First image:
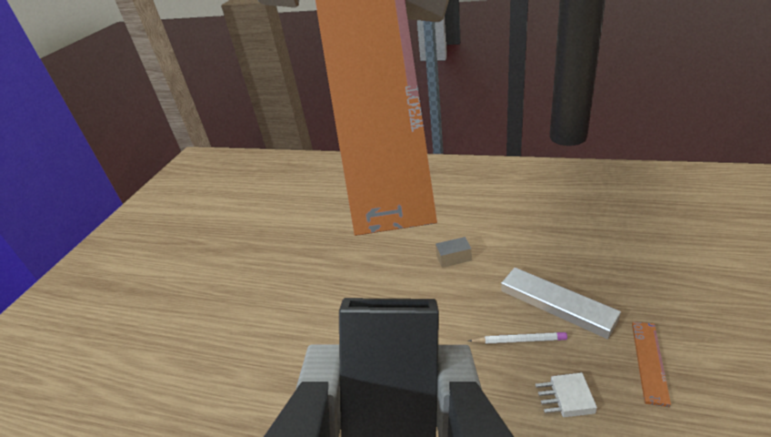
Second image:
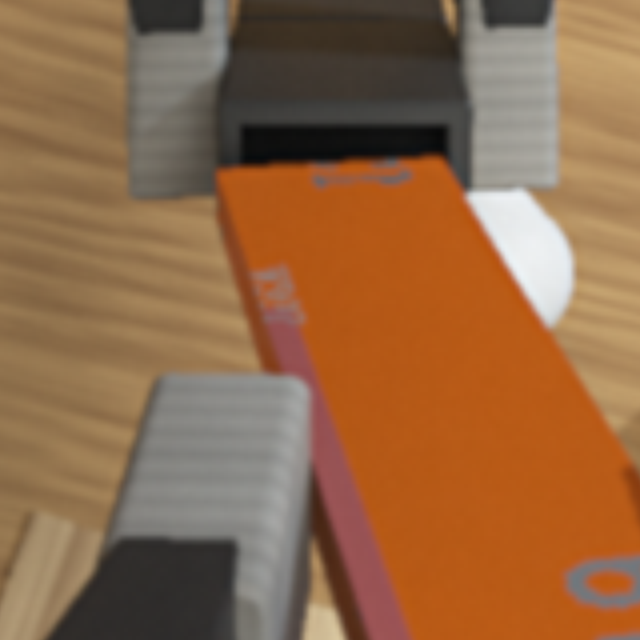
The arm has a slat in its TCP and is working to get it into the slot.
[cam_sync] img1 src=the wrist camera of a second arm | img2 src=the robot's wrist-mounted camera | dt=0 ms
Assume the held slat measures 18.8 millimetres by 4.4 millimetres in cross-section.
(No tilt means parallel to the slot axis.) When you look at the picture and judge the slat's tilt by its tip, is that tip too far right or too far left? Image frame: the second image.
The tip is too far left.

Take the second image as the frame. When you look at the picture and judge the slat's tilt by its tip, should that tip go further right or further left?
The tip should go further right.

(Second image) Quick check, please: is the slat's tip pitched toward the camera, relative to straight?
Yes

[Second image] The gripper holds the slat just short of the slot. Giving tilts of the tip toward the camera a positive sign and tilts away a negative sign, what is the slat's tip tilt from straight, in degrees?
+4°

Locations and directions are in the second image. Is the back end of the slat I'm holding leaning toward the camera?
No.

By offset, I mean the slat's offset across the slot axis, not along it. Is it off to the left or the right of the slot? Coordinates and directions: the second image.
left

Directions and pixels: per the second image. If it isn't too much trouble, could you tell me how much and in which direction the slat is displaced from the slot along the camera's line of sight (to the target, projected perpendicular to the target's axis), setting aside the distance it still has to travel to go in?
2.0 mm toward the camera

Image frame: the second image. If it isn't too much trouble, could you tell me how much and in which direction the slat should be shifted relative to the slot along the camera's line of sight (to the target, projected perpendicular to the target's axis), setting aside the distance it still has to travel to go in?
2.0 mm away from the camera

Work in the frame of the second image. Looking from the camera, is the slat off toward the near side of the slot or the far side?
Near side
